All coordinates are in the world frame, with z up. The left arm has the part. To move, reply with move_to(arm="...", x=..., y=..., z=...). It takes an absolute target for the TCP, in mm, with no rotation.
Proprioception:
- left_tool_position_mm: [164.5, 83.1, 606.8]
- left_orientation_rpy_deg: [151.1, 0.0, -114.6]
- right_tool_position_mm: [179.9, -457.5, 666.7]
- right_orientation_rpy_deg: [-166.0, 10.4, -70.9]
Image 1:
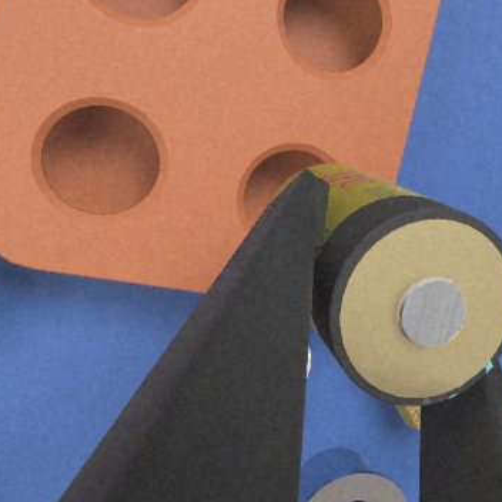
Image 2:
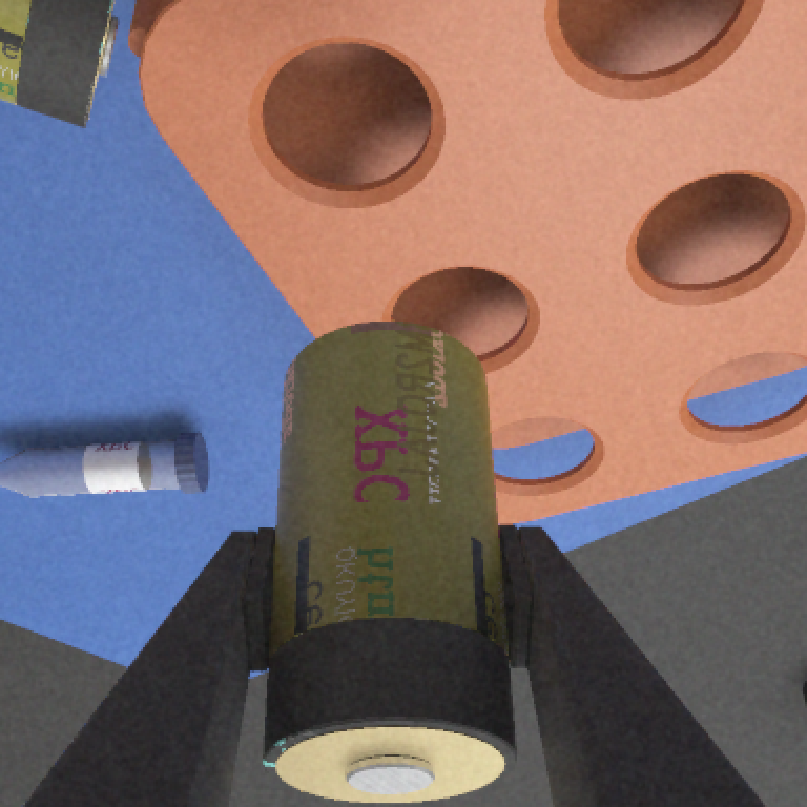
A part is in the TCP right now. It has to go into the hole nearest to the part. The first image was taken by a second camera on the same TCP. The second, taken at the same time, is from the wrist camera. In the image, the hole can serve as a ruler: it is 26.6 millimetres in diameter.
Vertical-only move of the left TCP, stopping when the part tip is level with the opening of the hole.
move_to(arm="left", x=164.5, y=83.1, z=554.1)
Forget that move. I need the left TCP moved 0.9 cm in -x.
move_to(arm="left", x=155.5, y=83.1, z=606.8)
